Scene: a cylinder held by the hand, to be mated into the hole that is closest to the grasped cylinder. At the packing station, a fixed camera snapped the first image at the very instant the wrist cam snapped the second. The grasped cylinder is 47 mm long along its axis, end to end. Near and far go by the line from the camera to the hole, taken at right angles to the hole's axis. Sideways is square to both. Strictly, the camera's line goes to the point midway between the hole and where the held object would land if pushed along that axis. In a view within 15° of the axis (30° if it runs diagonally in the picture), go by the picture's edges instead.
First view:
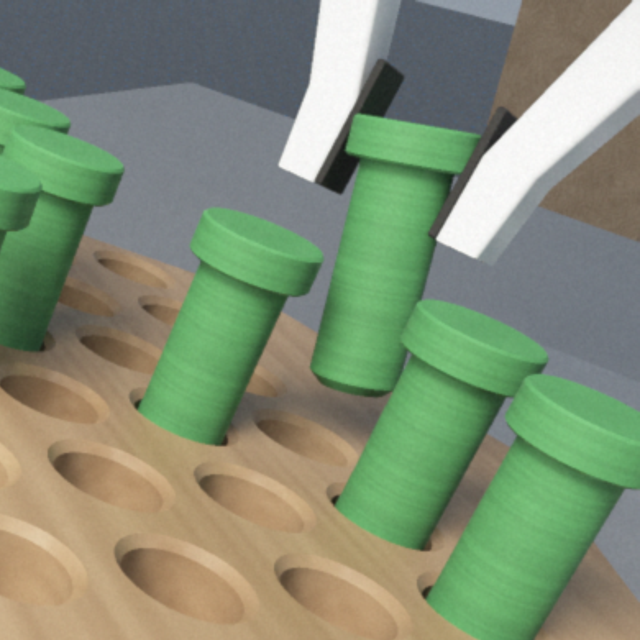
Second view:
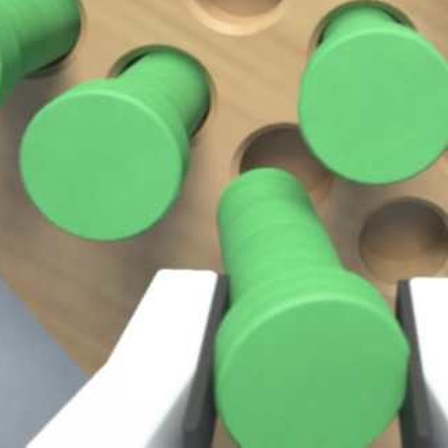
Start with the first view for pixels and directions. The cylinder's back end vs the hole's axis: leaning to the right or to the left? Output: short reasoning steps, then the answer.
Tip at (350, 387)
30 mm back along its center line: (392, 223)
If it were straight, that would be at (425, 235)
The difference has a component of 35.1 px to the left
At about 6.0 px/mm, that's 35.1 / 6.0 = 5.9 mm
Its back end leans asin(5.9 / 30) = 11° that way, so its tip points to the right
So: Left
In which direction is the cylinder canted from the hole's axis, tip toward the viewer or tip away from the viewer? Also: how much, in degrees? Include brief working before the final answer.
If it were straight, the cylinder would be seen about 74° from end-on
It's seen about 79° from end-on
Its back end leans 79 - 74 = 5° away from the viewer, so its tip points toward the viewer
So: Toward, 5°
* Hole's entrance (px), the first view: (305, 437)
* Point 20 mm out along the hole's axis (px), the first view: (351, 340)
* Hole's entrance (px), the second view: (286, 176)
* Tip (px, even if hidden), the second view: (262, 208)
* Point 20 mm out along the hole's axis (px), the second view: (278, 221)
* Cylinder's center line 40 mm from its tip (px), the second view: (305, 346)
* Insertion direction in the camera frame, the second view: [-0.02, -0.22, 0.97]
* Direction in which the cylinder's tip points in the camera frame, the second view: [-0.22, -0.24, 0.95]
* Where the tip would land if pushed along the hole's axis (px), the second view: (268, 182)
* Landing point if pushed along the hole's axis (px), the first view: (322, 444)
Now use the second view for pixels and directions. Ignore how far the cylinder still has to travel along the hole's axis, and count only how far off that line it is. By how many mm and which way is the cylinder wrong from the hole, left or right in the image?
3.0 mm left
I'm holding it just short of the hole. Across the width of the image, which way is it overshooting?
To the left.
